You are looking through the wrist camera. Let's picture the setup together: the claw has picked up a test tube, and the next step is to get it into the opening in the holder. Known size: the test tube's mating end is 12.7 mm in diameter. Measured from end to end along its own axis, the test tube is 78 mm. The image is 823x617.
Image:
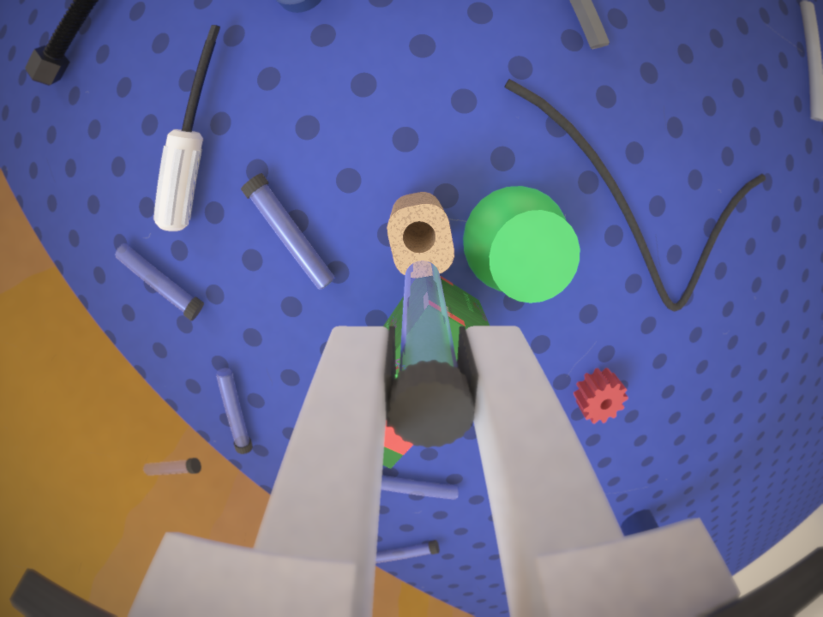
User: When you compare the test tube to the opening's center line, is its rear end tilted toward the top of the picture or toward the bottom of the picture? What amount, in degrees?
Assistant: 0 deg
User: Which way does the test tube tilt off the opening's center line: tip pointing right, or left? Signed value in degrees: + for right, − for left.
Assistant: 0
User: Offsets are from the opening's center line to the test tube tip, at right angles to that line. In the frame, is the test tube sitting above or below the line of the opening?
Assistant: Below
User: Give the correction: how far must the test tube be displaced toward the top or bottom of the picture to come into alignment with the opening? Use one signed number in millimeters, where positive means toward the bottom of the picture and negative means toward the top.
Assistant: -5.6 mm
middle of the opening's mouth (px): (419, 237)
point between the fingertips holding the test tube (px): (426, 349)
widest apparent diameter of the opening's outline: 33 px
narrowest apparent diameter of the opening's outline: 32 px
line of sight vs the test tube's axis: 19 deg
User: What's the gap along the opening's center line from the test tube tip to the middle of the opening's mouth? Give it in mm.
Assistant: Can't tell exactly when looking along the axis: probably 27 to 46 mm. A look from the side would help.
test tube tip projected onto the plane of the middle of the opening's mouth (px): (419, 248)
